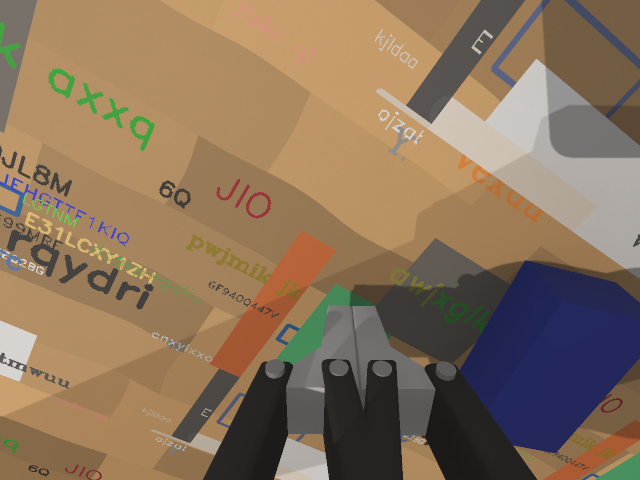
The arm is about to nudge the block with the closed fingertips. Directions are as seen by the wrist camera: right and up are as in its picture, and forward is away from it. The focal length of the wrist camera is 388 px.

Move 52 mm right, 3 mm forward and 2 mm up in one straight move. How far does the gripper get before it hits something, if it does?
About 37 mm
